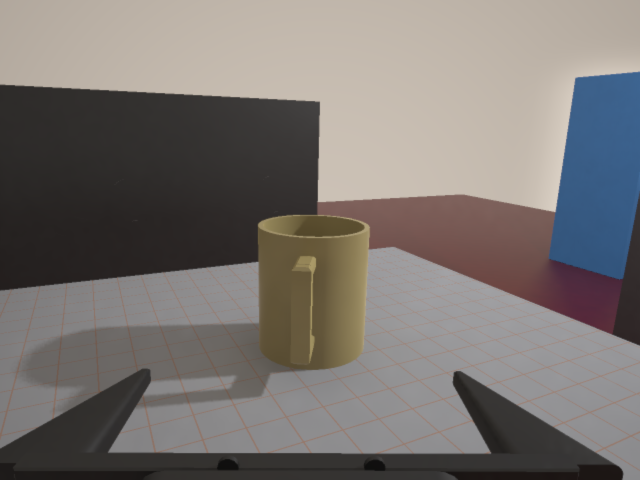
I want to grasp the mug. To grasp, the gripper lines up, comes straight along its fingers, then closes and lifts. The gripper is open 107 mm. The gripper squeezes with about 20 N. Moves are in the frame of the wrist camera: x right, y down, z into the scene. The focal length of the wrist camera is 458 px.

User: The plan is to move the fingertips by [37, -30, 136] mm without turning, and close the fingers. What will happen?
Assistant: It's held firmly, and lifts cleanly.

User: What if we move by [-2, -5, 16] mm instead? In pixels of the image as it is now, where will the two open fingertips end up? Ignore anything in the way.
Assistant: [161, 350] and [437, 353]

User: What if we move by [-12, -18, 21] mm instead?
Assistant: [138, 314] and [407, 318]

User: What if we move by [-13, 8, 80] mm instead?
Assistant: [181, 346] and [384, 348]

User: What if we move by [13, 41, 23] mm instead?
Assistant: [205, 460] and [469, 460]

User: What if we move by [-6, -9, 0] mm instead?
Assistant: [134, 350] and [437, 353]

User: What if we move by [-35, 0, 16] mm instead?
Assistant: [73, 363] and [351, 365]

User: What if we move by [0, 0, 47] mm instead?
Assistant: [188, 344] and [423, 347]

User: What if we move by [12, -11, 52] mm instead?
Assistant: [218, 319] and [446, 322]
